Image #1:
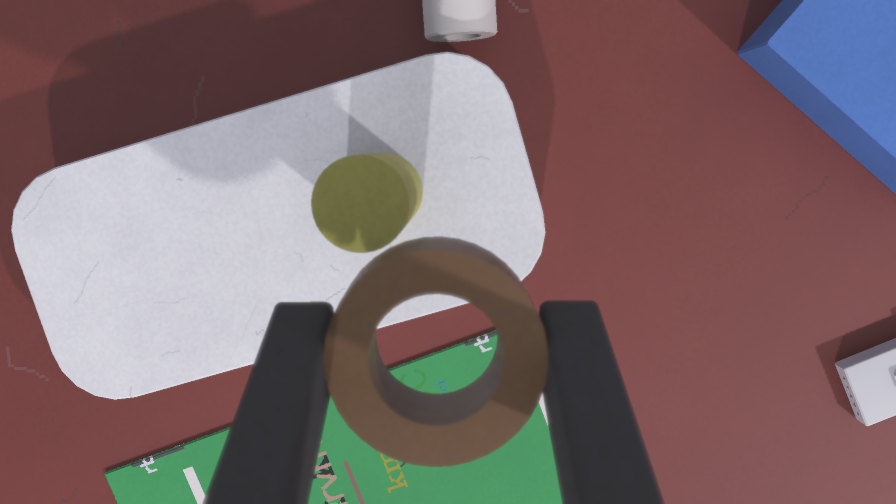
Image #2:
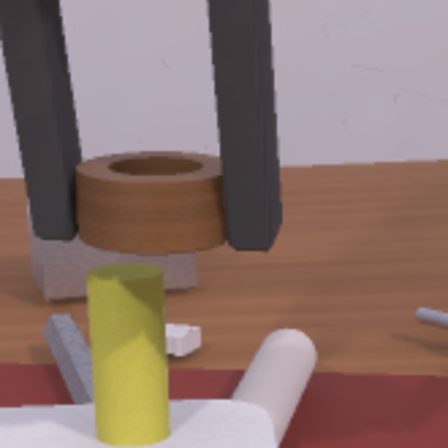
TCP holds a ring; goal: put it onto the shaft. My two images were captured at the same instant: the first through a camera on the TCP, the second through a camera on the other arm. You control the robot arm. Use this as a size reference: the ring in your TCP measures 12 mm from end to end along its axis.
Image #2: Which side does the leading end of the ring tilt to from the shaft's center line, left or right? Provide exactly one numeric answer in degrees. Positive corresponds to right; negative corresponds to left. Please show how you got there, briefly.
Leading end at (156, 235)
10 mm back along its center line: (155, 175)
If it were straight, that would be at (154, 175)
The difference has a component of 1.7 px right
At about 6.16 px/mm, that's 1.7 / 6.16 = 0.3 mm
Its back end leans asin(0.3 / 10) = 2° that way, so its leading end points left
Final answer: -2
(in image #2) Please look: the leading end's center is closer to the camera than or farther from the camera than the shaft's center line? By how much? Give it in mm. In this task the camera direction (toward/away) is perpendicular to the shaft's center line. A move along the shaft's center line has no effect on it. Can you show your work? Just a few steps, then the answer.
Leading end at (156, 235), shaft at (124, 271)
Gap along the axis ≈ 10.1 mm
Pushed straight on, it lands at (159, 295)
Its miss has a component of 25.2 px closer to the camera
Scale that way ≈ 1.35 px/mm
Offset = 25.2 / 1.35 = 18.7 mm
Final answer: Closer, 18.7 mm
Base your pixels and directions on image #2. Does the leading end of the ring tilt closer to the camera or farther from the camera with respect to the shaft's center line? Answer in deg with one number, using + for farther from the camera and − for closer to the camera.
2
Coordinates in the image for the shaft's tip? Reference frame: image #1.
(360, 204)
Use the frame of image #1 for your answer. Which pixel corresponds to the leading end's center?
(436, 335)
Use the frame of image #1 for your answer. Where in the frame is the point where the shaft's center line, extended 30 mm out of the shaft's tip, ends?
(319, 225)
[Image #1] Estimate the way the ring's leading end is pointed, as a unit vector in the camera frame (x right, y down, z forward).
[0.00, -0.15, 0.99]
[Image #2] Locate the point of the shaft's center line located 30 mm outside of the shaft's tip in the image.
(115, 99)
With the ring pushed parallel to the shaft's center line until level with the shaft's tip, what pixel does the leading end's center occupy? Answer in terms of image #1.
(440, 318)
